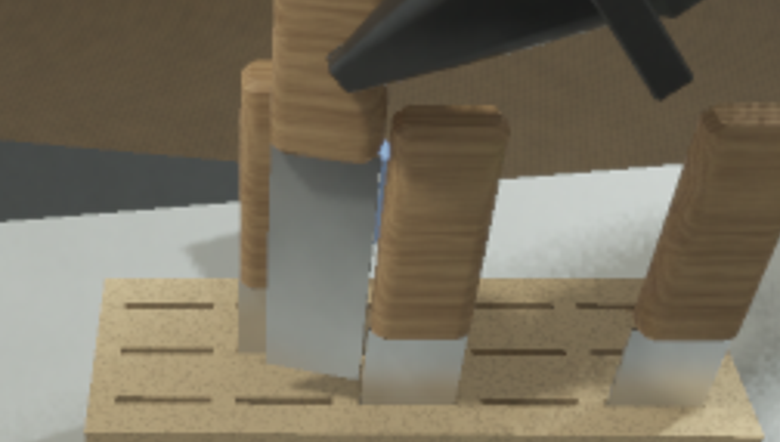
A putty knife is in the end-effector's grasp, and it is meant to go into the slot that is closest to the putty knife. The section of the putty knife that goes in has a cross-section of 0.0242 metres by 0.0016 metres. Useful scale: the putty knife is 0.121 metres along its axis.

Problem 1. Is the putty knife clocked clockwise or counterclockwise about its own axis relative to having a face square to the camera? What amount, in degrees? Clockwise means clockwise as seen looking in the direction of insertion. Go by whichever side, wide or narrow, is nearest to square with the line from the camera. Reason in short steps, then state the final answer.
Across its lower end, its midline runs from x=266, y=362 to x=358, y=378
Square to the camera, that would run from x=265, y=367 to x=358, y=373
So it's rolled about 10° clockwise
=> 10° clockwise
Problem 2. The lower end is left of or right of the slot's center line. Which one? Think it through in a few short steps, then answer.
Lower end at x=311, y=370, slot at x=284, y=400
Gap along the axis ≈ 10.6 mm
Pushed straight in, it lands at x=309, y=400
Its miss has a component of 25.4 px right
Scale that way ≈ 3.86 px/mm
Offset = 25.4 / 3.86 = 6.6 mm
=> right
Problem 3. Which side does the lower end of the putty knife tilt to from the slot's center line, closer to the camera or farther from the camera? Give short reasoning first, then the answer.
If it were straight, the putty knife would be seen about 47° from end-on
It's seen about 50° from end-on
Its back end leans 50 - 47 = 3° farther from the camera, so its lower end points closer to the camera
=> closer
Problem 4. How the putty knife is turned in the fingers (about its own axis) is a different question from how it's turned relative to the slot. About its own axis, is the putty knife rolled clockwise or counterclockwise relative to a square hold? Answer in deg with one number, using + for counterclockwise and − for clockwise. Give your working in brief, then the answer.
Across its lower end, its midline runs from x=266, y=362 to x=358, y=378
Square in the fingers, that would run from x=265, y=370 to x=358, y=370
So it's rolled about 15° clockwise
=> -15
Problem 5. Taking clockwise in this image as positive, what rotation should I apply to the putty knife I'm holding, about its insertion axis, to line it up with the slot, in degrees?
-15°
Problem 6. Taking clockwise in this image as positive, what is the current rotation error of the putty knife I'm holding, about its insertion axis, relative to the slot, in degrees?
+15°
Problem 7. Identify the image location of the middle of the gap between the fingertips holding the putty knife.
x=332, y=51
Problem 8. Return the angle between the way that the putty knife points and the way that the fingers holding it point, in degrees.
50
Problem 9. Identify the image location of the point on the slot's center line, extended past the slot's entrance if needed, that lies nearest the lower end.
x=285, y=371
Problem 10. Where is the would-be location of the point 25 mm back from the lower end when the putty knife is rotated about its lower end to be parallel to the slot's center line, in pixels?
x=317, y=294
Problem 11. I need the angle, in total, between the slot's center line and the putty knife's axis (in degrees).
3
